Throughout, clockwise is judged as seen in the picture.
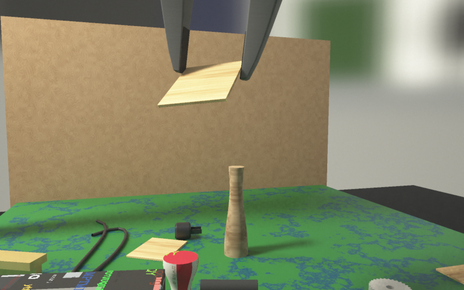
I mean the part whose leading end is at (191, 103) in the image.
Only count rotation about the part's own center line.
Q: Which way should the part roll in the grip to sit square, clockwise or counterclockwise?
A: clockwise

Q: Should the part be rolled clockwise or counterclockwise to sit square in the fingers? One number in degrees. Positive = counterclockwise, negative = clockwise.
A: -12.8
